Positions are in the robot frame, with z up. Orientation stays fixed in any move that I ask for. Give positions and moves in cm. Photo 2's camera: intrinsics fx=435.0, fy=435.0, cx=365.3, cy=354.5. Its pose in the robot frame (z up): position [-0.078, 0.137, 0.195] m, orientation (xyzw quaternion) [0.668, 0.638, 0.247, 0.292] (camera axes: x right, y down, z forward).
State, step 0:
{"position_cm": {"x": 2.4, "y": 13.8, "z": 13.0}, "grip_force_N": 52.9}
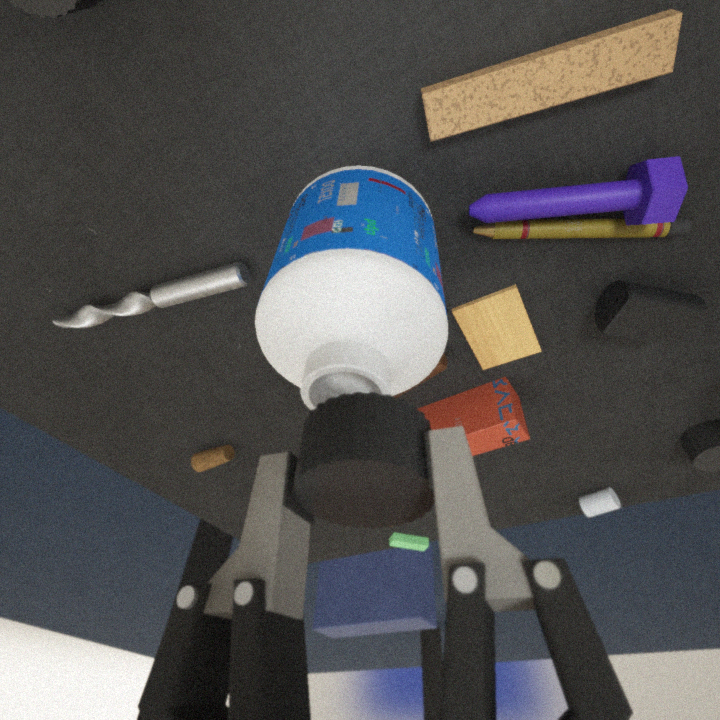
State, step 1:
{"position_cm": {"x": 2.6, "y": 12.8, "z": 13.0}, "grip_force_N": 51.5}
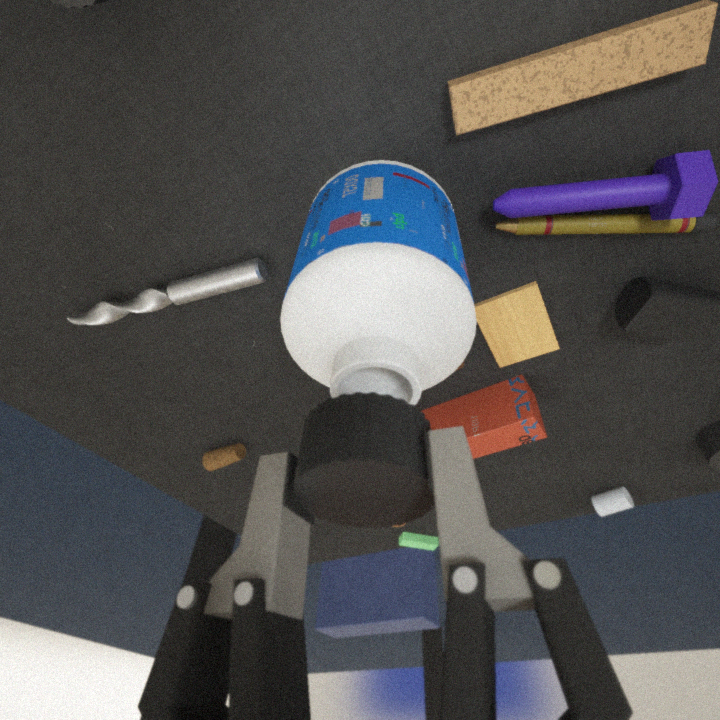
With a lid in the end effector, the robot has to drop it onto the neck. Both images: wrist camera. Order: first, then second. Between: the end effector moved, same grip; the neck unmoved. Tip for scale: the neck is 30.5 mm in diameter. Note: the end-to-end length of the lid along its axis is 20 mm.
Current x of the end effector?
2.6 cm

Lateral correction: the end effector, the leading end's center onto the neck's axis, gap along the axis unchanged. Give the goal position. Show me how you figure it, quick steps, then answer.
Now at {"x": 2.6, "y": 12.8, "z": 13.0}
Move by {"x": 0.6, "y": 0.1, "z": 0.0}
x: 2.6 + 0.6 = 3.2
y: 12.8 + 0.1 = 12.9
z: 13.0 + 0.0 = 13.0
Answer: {"x": 3.2, "y": 12.9, "z": 13.0}

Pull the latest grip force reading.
51.5 N
